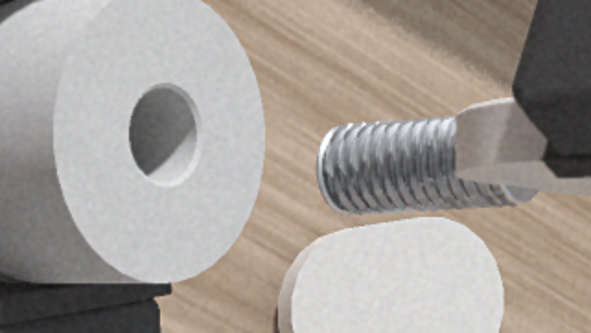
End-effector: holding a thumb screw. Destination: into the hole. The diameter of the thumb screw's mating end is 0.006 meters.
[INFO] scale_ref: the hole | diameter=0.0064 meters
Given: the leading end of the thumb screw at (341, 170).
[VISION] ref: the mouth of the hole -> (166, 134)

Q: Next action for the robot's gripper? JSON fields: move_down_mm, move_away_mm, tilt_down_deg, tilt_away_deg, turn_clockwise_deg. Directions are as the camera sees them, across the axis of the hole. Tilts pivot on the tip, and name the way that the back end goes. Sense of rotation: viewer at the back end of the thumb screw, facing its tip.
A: {"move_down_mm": -2.7, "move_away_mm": -2.0, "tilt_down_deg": 2, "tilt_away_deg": -1, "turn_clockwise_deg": 0}
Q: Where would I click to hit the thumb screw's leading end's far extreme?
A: (368, 168)
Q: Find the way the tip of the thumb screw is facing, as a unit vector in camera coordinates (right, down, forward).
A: [-0.92, 0.07, 0.39]
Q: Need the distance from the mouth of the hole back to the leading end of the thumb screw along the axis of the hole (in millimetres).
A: 12.6 mm
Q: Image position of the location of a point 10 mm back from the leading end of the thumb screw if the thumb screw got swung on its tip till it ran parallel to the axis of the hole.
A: (472, 166)
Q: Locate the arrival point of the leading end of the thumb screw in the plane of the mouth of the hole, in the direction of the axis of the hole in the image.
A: (189, 174)
